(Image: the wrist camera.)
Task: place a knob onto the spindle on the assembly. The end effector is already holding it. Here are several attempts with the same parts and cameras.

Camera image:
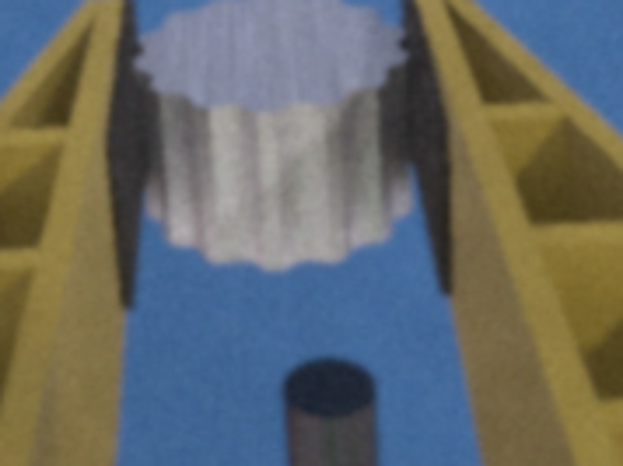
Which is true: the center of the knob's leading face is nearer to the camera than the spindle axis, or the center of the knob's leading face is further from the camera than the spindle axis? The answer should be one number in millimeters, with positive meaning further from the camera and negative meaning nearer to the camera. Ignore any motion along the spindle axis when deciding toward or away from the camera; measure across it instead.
+4
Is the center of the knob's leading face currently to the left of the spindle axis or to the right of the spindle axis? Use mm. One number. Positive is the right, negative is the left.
-3
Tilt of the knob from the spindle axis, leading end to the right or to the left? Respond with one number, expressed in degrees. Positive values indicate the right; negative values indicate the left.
0
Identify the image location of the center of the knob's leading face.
x=278, y=194
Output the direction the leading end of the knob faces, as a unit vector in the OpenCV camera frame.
[0.08, 0.95, 0.31]

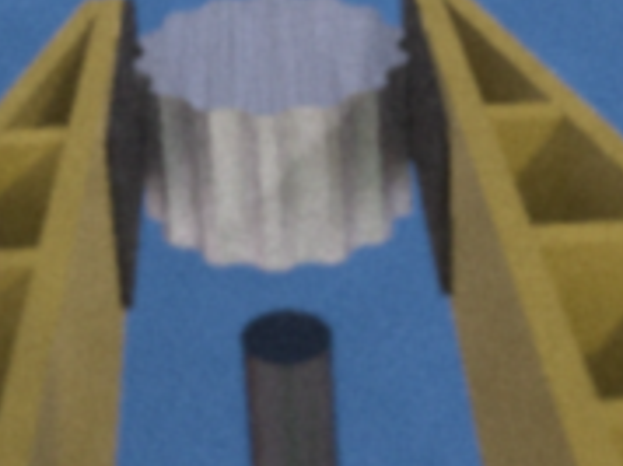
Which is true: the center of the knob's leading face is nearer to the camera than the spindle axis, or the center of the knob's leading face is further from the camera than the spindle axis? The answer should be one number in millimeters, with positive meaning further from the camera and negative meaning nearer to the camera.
0
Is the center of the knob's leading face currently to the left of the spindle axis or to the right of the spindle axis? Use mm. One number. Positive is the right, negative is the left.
0
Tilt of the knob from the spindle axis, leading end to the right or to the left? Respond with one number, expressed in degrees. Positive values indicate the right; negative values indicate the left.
0
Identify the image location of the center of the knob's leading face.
x=278, y=194
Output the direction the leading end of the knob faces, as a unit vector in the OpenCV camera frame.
[0.08, 0.94, 0.33]

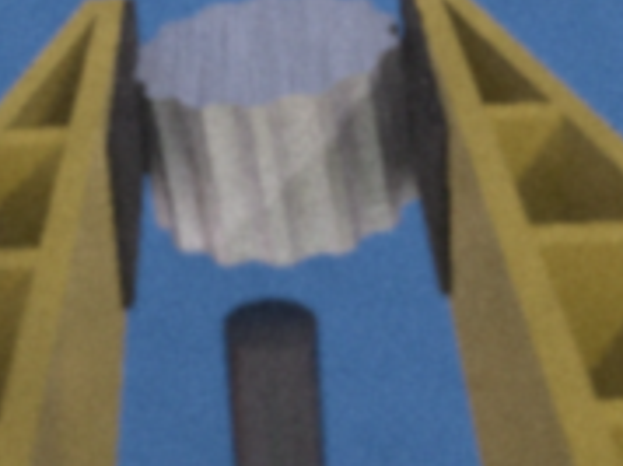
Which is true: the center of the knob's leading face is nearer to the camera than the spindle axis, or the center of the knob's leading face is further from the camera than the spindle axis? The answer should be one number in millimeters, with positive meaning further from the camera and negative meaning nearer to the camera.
+4
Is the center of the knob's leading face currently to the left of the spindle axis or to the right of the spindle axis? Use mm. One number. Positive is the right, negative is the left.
+2
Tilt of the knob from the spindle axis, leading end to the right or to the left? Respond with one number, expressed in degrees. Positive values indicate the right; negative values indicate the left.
+6
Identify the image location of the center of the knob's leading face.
x=288, y=193
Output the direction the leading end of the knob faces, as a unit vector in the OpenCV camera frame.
[0.18, 0.94, 0.27]

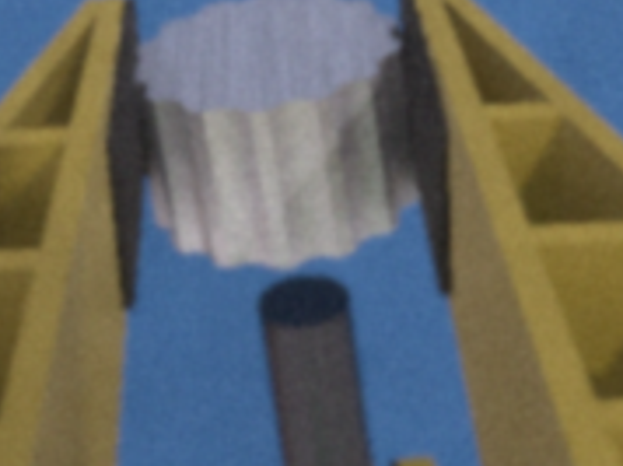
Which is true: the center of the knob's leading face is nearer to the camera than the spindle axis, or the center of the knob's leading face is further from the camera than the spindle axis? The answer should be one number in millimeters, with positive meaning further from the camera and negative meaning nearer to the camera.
0
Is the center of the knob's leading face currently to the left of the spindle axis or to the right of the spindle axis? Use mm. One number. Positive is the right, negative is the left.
0
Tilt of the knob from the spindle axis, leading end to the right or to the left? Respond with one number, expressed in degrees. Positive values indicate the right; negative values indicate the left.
+1
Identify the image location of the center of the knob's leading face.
x=286, y=193
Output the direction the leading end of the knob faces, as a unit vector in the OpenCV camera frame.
[0.17, 0.94, 0.30]

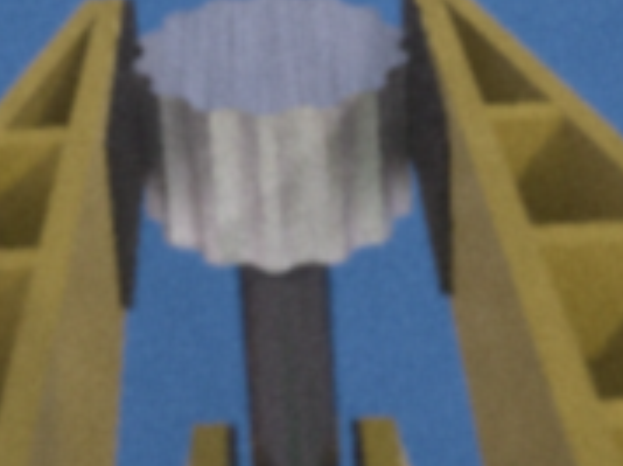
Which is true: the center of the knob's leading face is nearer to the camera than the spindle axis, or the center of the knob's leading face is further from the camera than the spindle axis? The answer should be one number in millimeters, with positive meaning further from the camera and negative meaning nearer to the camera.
0
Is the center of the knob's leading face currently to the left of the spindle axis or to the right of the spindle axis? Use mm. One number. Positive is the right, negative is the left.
0
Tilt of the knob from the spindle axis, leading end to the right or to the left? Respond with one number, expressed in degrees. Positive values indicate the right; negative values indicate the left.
0
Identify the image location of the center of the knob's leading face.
x=278, y=194
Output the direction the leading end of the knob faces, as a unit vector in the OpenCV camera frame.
[0.08, 0.94, 0.33]

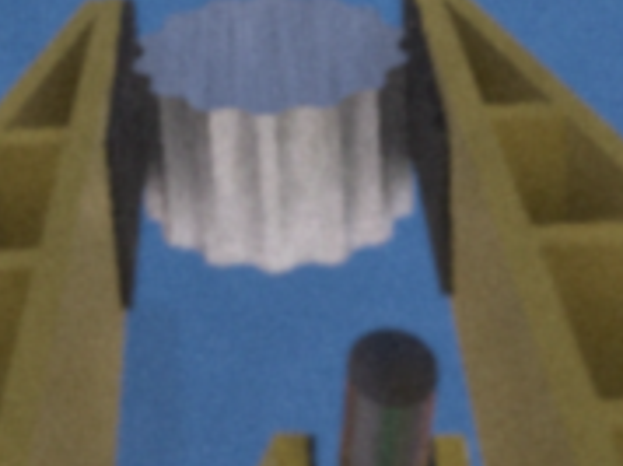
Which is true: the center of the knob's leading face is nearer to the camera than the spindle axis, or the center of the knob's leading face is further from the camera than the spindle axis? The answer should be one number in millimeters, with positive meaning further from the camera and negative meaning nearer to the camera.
+5
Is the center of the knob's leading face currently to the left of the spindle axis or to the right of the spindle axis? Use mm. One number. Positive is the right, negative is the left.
-11
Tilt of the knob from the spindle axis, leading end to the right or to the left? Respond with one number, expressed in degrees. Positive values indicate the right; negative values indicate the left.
+6
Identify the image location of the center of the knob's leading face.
x=278, y=194
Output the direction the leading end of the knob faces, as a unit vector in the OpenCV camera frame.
[0.08, 0.94, 0.33]

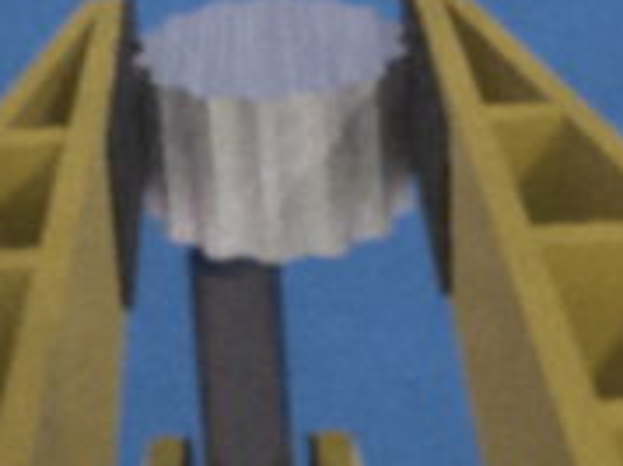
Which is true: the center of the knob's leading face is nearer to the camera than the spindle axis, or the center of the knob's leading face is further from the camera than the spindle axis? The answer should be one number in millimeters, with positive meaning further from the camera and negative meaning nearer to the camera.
-1
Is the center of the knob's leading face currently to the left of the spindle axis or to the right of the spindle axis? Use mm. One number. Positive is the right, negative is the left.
+4
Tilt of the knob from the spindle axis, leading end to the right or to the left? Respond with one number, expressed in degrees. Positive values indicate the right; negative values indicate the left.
0
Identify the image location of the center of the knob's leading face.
x=279, y=194
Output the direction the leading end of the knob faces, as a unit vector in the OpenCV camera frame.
[0.08, 0.96, 0.27]

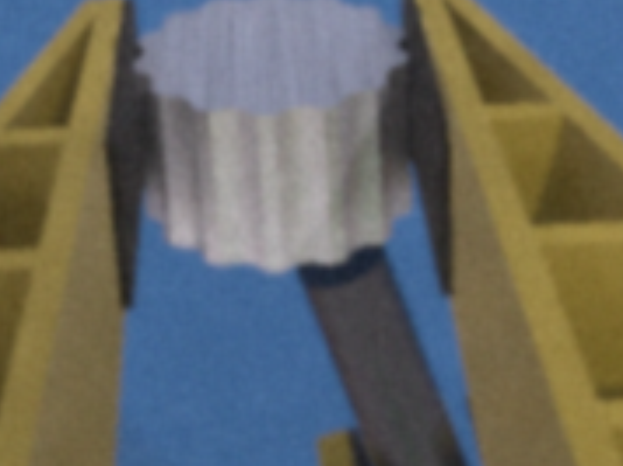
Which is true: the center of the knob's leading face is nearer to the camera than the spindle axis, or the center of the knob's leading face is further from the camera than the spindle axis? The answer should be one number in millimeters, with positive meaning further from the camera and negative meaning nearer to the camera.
-2
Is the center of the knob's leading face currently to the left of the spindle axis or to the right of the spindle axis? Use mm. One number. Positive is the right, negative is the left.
-3
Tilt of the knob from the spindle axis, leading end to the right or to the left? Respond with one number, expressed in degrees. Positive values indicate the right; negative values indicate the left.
-16
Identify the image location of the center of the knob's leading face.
x=278, y=194
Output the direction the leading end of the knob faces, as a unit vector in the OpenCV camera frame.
[0.08, 0.94, 0.33]
